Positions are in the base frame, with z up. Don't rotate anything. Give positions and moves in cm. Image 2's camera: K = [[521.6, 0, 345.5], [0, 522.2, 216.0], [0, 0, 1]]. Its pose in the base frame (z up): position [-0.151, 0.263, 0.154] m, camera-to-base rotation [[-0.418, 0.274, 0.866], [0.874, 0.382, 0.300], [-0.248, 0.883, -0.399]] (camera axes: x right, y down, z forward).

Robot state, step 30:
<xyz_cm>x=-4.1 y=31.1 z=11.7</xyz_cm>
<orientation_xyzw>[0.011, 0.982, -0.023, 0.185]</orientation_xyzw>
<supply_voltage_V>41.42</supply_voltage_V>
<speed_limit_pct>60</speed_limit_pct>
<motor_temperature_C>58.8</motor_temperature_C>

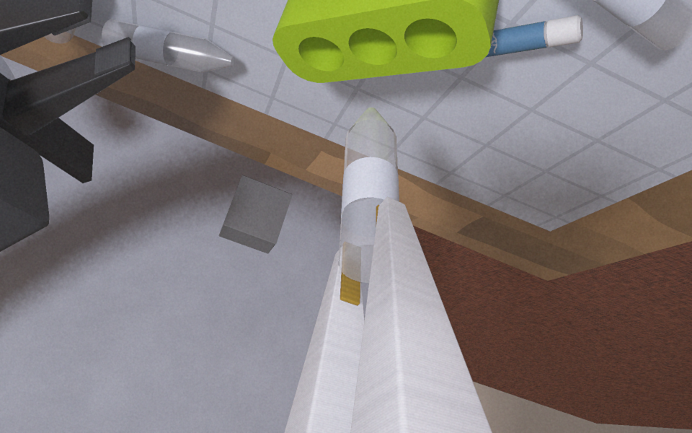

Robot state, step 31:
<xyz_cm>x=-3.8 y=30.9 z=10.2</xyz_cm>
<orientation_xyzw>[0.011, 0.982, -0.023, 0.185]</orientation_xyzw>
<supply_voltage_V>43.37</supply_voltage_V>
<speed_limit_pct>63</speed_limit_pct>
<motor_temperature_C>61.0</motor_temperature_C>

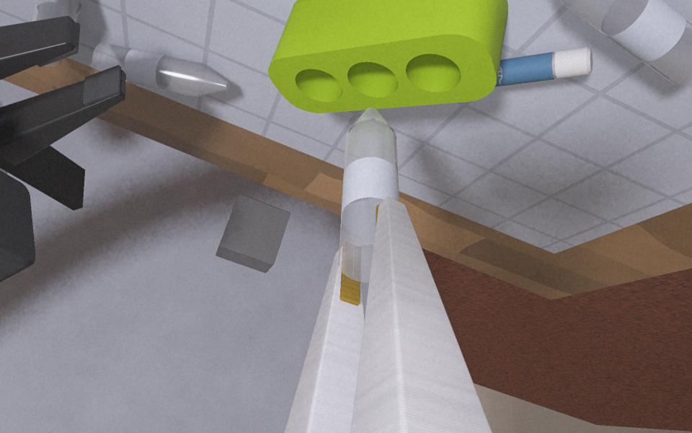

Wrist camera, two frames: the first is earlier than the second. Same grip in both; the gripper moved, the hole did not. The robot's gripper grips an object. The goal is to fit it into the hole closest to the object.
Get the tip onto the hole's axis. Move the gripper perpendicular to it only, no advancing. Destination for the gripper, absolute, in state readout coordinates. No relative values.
x=-3.8 y=30.7 z=10.2
